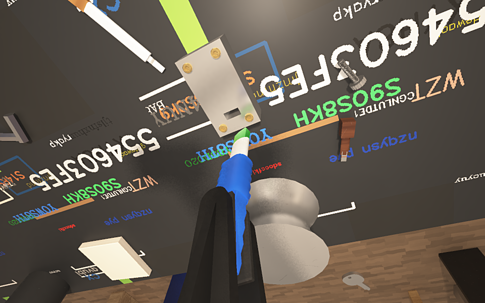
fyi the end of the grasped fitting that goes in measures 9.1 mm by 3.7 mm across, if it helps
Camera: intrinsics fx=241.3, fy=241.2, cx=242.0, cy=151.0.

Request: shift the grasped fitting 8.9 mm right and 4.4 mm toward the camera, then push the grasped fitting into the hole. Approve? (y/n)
No. That move goes the wrong way. Roll the grasped fitting 14.1° clockwise, as seen from its back end. Move the grasped fitting 8.9 mm left and 4.4 mm toward the camera. Then guide it straight in.

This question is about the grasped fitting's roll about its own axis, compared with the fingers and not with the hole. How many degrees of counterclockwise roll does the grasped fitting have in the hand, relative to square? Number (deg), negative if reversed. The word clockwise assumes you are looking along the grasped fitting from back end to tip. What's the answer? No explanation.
+13.4
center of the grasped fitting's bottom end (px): (243, 131)
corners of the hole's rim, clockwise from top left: (223, 113), (237, 107), (241, 114), (227, 120)
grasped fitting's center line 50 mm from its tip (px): (233, 185)
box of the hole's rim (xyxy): [223, 107, 241, 120]
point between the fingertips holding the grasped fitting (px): (228, 206)
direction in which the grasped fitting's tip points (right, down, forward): [0.09, -0.55, 0.83]
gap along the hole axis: 10.7 mm
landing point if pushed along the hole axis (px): (244, 123)
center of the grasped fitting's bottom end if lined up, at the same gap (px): (230, 121)
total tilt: 0.0°
